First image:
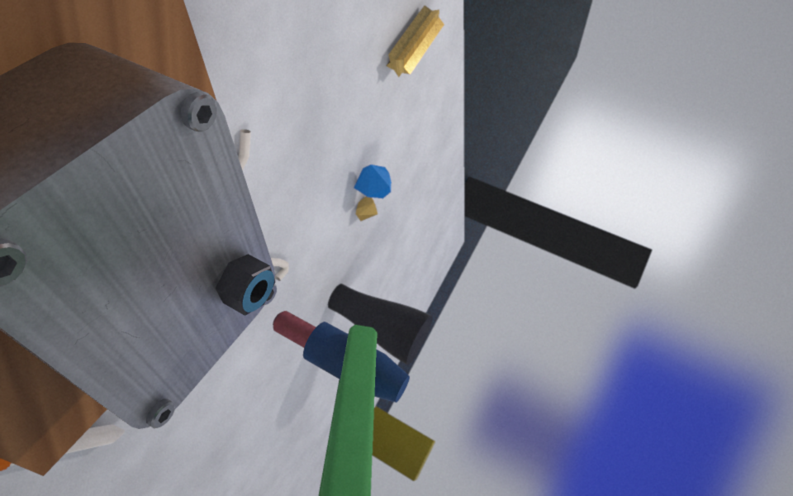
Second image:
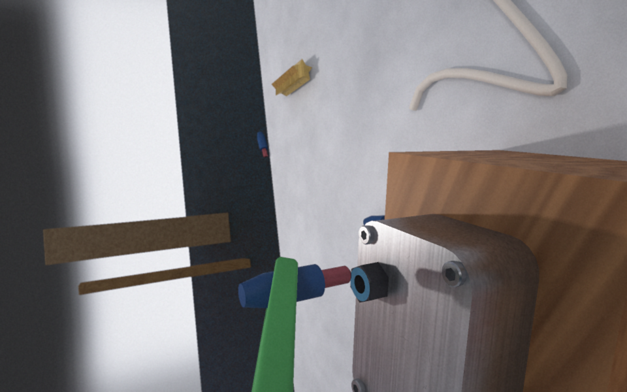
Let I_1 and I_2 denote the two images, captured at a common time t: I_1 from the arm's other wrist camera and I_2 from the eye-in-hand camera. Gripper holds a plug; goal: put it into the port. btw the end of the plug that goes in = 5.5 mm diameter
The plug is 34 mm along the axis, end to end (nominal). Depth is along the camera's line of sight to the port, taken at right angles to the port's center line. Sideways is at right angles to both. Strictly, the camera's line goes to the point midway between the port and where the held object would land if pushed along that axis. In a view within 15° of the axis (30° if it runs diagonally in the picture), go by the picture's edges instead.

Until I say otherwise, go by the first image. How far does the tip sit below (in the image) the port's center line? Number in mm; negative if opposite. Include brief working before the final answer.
Tip at [278, 319], port at [258, 291]
Gap along the axis ≈ 6.0 mm
Pushed straight in, it lands at [258, 308]
Its miss has a component of 15.1 px down in the image
Scale that way ≈ 4.31 px/mm
Offset = 15.1 / 4.31 = 3.5 mm
So: 3.5

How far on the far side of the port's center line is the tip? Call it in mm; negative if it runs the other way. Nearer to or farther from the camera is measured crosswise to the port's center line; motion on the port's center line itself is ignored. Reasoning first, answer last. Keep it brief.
The first image: tip at [278, 319], port at [258, 291]
The second image: tip at [348, 273], port at [359, 284]
Let g be the gap along the axis, d the offset away from the first image's camera, and s the offset downward in the first image
s ≈ 3.5 mm
In the first image it looks 7.3 mm out along the axis: 0.88 g + 0.48 d - 0.01 s = 7.3
In the second image it looks -3.8 mm across the axis (down is positive): -0.99 d + 0.14 s = -3.8
Solving: g = 6.0 mm, d = 4.3 mm
So: 4.3

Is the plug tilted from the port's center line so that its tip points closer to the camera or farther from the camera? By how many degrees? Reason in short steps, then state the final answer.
If it were straight, the plug would be seen about 65° from end-on
It's seen about 64° from end-on
Its tail end leans 65 - 64 = 1° closer to the camera, so its tip points farther from the camera
So: farther, 1 degree
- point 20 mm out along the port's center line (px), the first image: [328, 330]
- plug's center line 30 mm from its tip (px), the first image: [386, 380]
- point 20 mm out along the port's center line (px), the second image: [304, 295]
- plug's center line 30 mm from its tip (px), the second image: [256, 292]
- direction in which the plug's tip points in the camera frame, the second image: [0.88, -0.08, 0.47]
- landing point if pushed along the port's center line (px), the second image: [363, 270]
